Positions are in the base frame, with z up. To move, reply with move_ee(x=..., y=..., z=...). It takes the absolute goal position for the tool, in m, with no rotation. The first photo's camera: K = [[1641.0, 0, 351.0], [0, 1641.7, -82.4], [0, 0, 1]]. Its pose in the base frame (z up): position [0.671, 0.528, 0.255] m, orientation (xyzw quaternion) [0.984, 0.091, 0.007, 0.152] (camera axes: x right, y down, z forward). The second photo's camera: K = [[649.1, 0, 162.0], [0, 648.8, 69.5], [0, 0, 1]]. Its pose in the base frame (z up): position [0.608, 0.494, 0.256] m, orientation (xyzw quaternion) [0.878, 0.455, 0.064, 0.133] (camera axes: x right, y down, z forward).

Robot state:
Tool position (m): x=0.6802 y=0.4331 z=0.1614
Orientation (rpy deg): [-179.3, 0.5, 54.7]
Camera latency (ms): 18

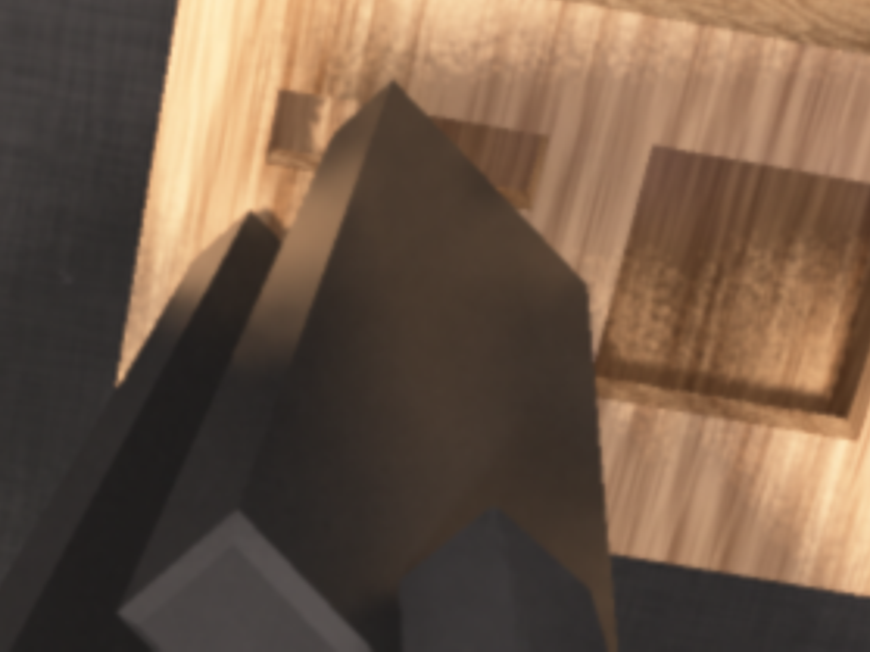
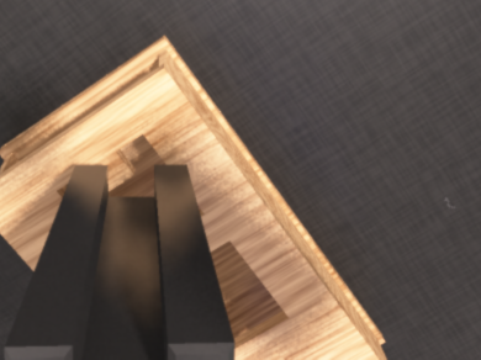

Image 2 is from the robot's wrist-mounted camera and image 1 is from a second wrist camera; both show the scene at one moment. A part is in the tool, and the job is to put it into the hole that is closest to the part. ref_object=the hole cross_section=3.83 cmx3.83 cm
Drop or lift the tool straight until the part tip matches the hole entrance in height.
move_ee(x=0.6802, y=0.4331, z=0.1488)
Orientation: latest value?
[-179.3, 0.5, 54.7]
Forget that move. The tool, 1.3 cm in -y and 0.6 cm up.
move_ee(x=0.6802, y=0.4201, z=0.1674)
